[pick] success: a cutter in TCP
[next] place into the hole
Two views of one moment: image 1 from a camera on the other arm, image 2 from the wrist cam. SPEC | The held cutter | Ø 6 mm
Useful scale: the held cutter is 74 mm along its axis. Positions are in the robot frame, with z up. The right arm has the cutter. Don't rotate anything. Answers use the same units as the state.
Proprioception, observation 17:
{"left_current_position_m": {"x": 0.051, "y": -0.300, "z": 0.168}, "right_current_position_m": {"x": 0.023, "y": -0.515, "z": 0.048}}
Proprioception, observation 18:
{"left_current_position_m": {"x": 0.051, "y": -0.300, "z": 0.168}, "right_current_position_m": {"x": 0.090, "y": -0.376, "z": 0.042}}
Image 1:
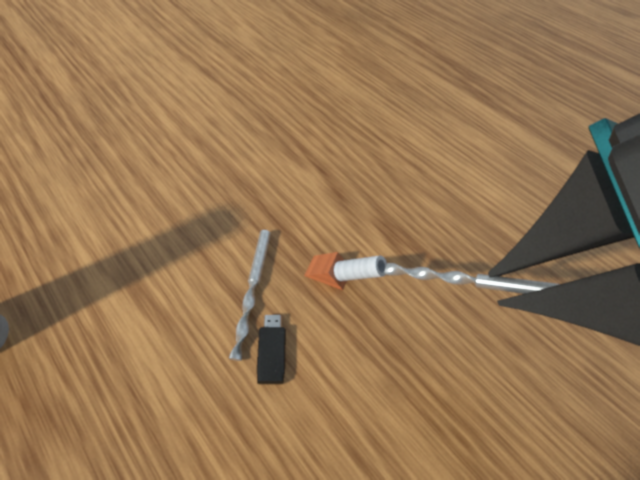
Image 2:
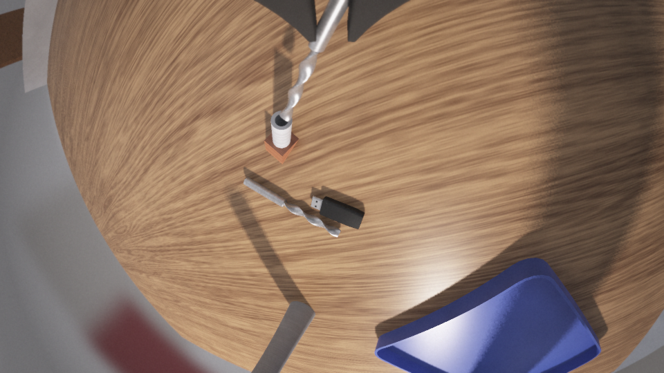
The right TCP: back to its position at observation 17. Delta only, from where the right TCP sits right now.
{"x": -0.067, "y": -0.139, "z": 0.006}
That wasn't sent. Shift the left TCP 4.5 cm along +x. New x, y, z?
{"x": 0.096, "y": -0.300, "z": 0.168}
